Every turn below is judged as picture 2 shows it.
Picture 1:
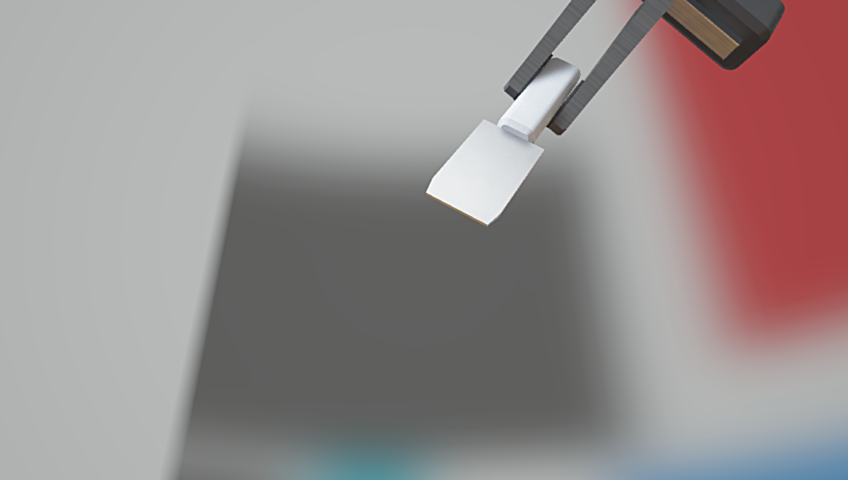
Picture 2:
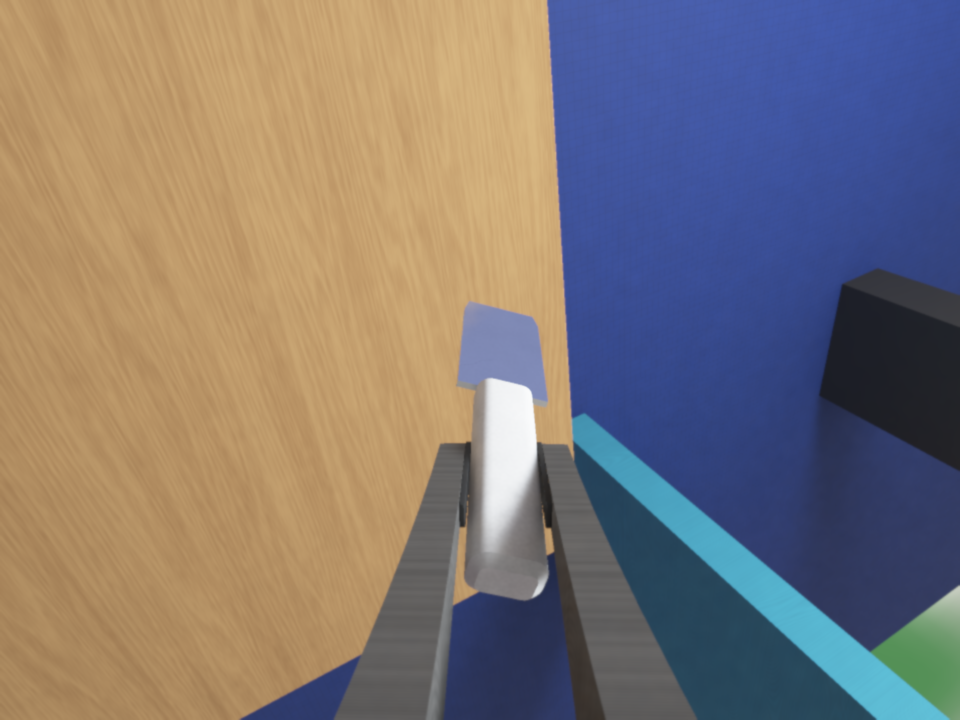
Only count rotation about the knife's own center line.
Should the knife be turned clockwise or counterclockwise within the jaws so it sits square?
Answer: Counterclockwise

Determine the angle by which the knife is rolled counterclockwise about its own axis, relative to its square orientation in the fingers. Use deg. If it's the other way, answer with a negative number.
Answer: -15
